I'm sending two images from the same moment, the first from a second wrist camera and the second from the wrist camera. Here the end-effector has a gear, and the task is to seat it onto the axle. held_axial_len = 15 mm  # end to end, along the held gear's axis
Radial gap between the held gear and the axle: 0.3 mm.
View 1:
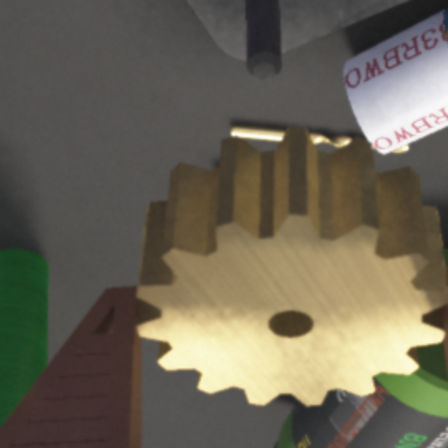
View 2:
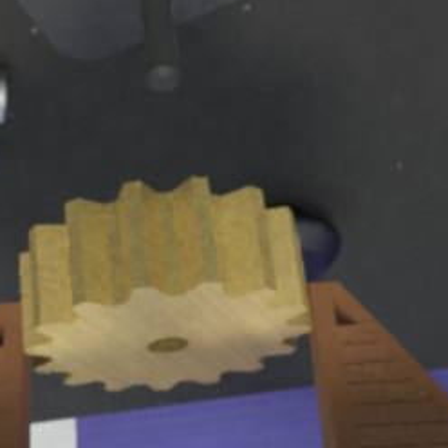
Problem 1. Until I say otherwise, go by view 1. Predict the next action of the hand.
Tilt the gear's tail end 4.8 degrees farther from the camera, pivoting on its leading end. Move the gear 3 mm left and 1 mm closer to the camera. Then push it straight on.
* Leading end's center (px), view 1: (290, 241)
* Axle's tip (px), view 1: (264, 71)
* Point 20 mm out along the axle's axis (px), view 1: (267, 162)
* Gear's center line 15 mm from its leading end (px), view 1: (290, 322)
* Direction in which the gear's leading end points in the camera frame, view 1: [0.02, -0.84, 0.54]
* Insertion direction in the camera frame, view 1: [-0.01, -0.88, 0.47]
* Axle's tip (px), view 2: (163, 83)
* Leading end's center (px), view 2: (158, 254)
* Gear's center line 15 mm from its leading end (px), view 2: (168, 342)
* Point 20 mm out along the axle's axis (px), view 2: (171, 178)
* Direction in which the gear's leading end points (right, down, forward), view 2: [-0.09, -0.95, 0.31]
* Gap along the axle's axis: 35 mm
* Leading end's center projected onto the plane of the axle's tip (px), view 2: (145, 81)
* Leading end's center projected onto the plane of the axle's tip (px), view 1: (283, 74)
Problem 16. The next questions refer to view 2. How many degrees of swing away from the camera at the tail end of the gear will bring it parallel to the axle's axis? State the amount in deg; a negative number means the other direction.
-4.9
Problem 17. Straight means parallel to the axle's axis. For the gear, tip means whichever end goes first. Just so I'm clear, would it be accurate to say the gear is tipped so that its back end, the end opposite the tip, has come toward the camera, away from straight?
No
